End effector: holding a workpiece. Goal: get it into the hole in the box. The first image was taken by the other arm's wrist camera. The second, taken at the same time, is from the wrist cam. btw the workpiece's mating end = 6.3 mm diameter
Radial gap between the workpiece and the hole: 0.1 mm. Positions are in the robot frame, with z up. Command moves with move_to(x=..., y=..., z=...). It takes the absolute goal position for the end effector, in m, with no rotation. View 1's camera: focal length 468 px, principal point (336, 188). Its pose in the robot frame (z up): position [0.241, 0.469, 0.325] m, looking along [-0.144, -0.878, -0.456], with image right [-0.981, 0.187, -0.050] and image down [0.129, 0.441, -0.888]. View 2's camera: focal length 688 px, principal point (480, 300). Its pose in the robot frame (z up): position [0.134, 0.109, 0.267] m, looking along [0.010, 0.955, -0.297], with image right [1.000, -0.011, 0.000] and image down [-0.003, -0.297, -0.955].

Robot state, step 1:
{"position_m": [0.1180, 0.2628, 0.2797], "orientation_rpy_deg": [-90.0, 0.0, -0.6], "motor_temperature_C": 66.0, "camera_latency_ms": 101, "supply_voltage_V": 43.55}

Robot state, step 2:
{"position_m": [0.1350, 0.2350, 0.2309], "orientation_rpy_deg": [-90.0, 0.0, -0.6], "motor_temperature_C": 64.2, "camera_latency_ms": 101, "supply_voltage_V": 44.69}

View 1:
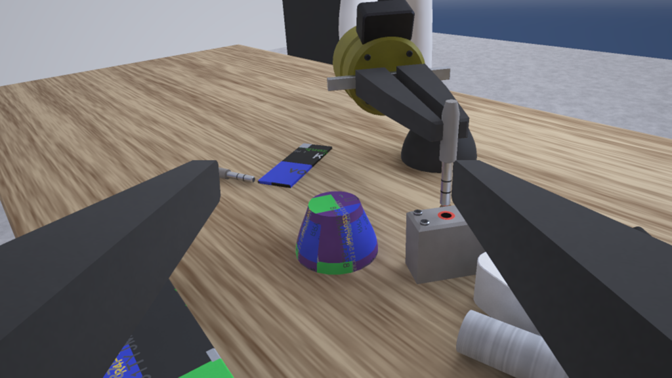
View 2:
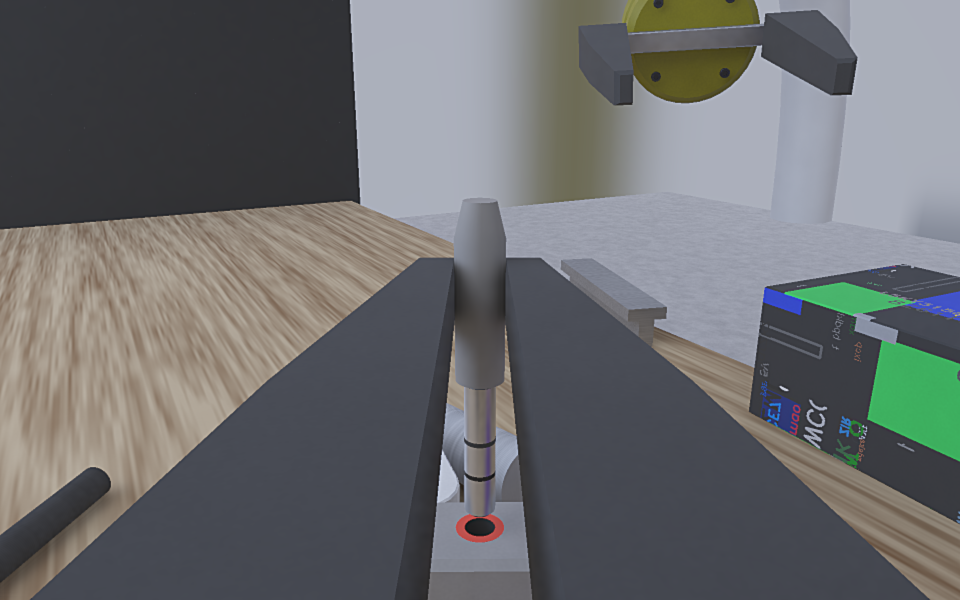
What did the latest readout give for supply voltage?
44.69 V

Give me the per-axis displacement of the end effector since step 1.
[0.0170, -0.0278, -0.0488]

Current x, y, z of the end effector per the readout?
[0.1350, 0.2350, 0.2309]

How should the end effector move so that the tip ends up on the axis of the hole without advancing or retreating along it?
move_to(x=0.1350, y=0.2381, z=0.2309)
